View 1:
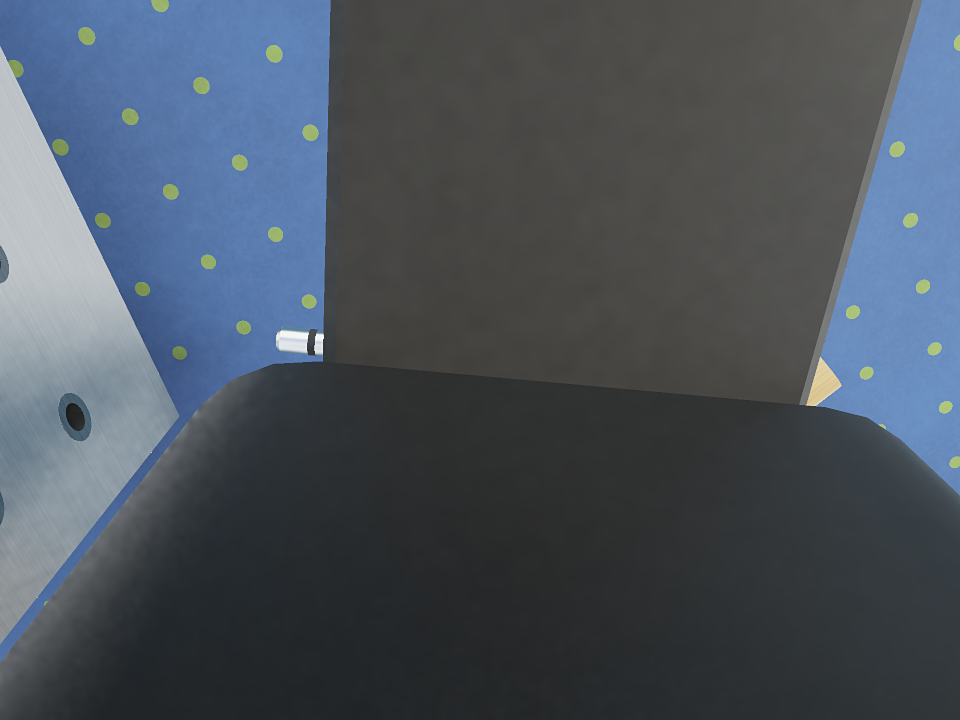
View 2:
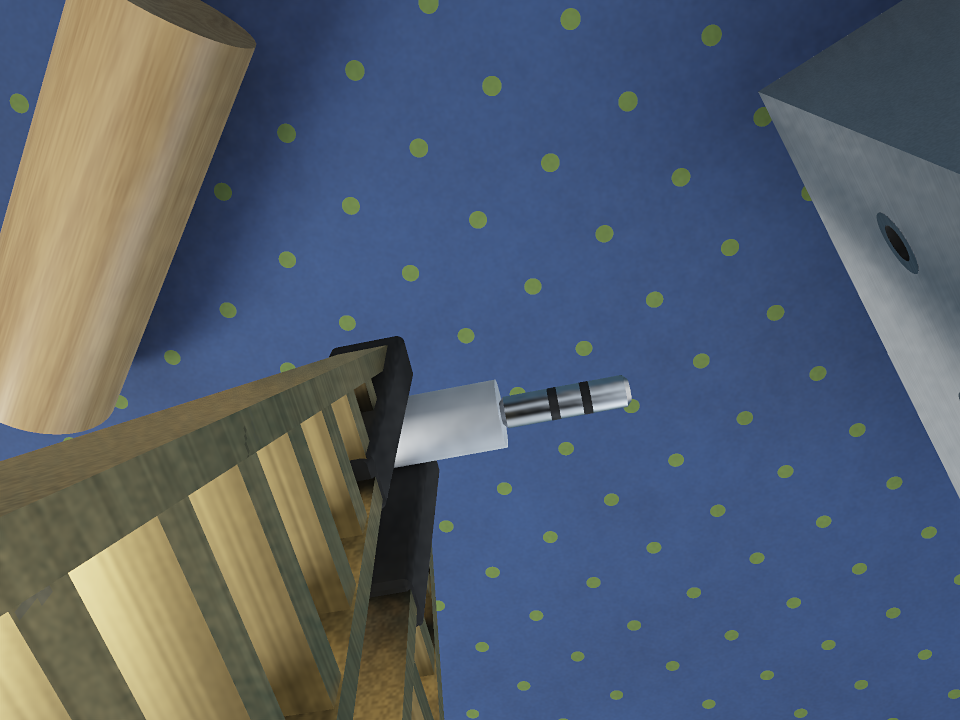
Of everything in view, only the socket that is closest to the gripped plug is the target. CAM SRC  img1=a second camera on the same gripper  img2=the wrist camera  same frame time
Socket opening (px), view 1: [75, 417]
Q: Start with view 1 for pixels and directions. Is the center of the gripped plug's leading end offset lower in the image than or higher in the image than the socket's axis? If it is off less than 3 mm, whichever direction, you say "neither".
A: neither
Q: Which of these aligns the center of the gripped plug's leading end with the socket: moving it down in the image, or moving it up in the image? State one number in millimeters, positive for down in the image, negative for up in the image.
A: +2.4
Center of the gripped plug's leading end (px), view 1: [278, 339]
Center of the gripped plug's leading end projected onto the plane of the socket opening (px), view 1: [79, 397]
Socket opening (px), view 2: [897, 243]
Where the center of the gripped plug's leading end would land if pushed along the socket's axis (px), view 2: [889, 247]
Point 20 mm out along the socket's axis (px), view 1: [214, 376]
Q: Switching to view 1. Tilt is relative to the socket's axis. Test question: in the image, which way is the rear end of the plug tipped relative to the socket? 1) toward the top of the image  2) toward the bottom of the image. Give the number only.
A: 2
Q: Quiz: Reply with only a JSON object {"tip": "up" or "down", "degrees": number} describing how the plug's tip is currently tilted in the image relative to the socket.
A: {"tip": "up", "degrees": 22}
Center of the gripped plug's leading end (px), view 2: [629, 389]
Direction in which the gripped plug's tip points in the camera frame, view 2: [0.98, -0.19, -0.09]
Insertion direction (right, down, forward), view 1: [-0.96, 0.27, 0.07]
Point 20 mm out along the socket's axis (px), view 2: [703, 349]
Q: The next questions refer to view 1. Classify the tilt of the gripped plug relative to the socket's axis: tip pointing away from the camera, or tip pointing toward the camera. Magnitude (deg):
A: Toward, 5 degrees
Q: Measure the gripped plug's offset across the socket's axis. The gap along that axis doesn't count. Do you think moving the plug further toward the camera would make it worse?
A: No
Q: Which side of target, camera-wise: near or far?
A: Far.
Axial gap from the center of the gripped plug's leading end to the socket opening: 28.8 mm
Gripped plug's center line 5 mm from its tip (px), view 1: [315, 342]
